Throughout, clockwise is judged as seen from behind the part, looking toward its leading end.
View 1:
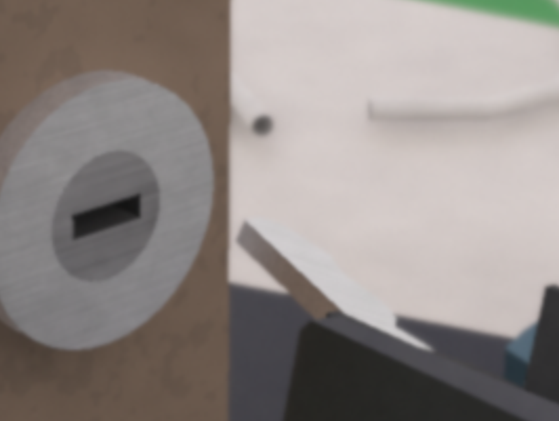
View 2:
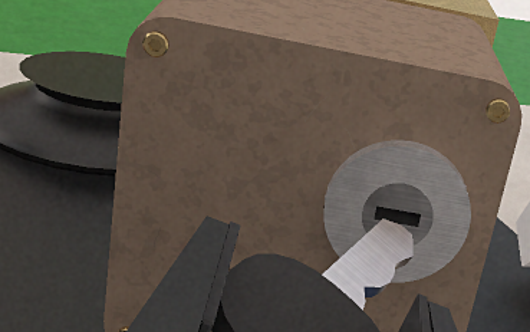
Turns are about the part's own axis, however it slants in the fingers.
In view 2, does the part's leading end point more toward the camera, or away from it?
away

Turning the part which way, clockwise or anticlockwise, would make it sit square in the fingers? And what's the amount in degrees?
12° anticlockwise
